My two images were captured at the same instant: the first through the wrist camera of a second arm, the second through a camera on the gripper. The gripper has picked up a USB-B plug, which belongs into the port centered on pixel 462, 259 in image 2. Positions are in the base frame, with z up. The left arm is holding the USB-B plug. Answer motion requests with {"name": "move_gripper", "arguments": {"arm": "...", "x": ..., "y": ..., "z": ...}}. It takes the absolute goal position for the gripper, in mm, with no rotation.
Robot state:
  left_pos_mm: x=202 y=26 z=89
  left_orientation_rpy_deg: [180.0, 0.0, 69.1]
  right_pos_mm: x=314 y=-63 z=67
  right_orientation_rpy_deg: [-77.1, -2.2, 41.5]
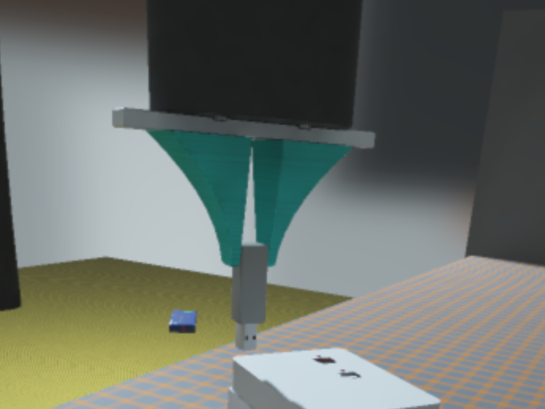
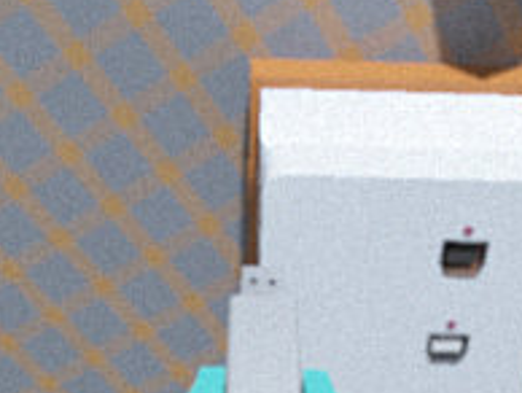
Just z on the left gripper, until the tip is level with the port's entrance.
{"name": "move_gripper", "arguments": {"arm": "left", "x": 202, "y": 26, "z": 80}}
